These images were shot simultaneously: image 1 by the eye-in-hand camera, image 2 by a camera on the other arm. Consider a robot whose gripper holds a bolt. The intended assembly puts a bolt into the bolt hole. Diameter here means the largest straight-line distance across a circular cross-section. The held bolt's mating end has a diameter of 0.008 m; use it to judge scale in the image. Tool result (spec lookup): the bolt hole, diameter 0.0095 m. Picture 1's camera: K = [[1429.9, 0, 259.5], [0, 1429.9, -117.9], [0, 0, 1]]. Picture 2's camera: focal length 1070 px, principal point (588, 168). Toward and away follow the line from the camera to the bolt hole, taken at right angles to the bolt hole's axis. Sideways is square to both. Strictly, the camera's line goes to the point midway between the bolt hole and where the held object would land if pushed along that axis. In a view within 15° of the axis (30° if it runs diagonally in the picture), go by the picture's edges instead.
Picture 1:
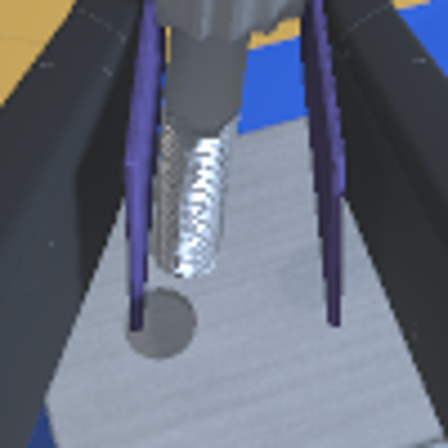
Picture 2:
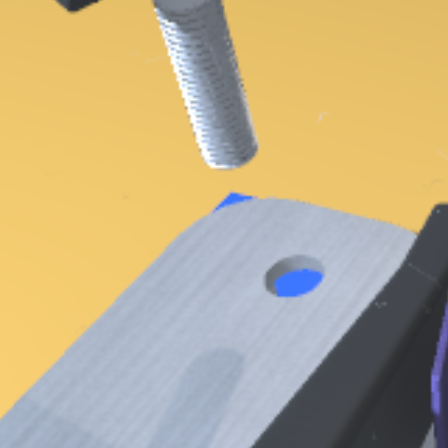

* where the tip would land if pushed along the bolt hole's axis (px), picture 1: (189, 330)
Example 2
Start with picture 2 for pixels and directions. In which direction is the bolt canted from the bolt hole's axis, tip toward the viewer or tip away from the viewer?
away
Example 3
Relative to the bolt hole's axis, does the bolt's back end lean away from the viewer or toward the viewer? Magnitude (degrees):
11° toward
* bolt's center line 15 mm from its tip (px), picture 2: (208, 73)
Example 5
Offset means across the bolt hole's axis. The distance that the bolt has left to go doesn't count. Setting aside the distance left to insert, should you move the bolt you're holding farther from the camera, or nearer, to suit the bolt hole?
Farther
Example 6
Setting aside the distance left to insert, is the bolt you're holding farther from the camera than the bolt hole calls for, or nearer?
Nearer
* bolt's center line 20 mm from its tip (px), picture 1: (196, 147)
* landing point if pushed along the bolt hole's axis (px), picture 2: (271, 287)
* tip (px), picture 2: (230, 150)
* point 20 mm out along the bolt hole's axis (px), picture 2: (267, 179)
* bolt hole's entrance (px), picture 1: (159, 323)
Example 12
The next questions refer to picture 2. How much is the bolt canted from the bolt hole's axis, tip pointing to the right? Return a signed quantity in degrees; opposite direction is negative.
-1
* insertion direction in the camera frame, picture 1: [-0.02, 0.59, 0.81]
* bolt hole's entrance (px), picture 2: (294, 275)
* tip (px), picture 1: (184, 249)
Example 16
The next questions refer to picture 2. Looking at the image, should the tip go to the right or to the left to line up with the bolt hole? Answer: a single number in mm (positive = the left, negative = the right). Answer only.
-3.9
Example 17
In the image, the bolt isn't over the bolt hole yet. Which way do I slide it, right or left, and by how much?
Right, 3.9 mm
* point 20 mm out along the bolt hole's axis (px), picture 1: (153, 265)
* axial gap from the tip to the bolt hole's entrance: 27.4 mm
